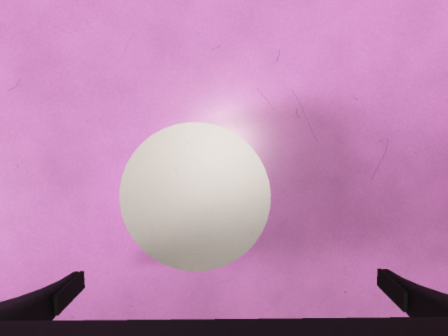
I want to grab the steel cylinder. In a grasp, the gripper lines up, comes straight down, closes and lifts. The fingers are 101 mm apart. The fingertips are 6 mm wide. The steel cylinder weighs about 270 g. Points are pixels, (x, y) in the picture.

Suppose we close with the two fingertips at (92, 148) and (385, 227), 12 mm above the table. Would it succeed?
Yes
